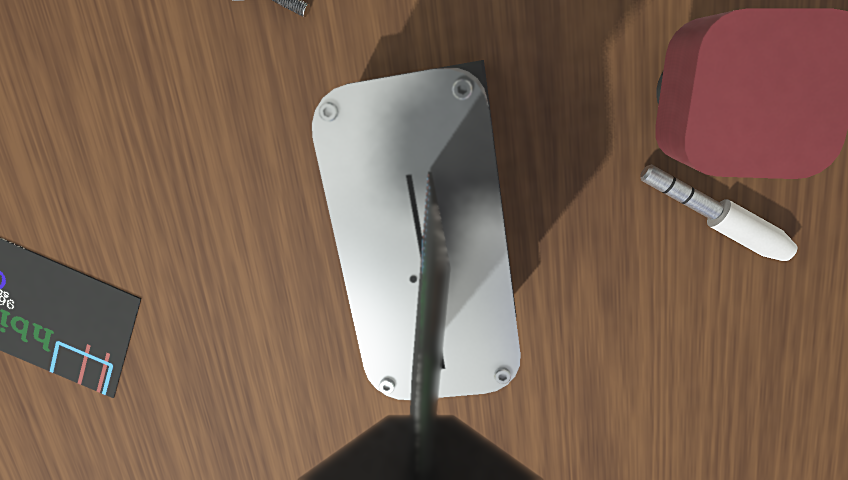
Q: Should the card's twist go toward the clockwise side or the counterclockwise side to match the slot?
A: counterclockwise
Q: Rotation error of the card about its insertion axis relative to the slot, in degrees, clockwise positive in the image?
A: +14
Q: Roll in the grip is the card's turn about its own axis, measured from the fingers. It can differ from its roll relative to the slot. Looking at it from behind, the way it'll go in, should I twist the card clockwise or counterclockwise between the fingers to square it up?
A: counterclockwise
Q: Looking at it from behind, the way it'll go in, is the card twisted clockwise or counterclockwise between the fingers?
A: clockwise
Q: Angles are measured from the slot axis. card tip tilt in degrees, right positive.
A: -5
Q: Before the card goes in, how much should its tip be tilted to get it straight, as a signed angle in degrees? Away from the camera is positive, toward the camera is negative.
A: -6°
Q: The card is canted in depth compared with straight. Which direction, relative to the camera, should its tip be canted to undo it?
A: Toward the camera
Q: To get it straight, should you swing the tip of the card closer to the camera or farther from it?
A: closer
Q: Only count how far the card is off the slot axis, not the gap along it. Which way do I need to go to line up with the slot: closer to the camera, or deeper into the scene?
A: Deeper into the scene.
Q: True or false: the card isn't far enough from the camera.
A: True
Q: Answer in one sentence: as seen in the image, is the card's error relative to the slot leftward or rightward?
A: Its error is leftward.
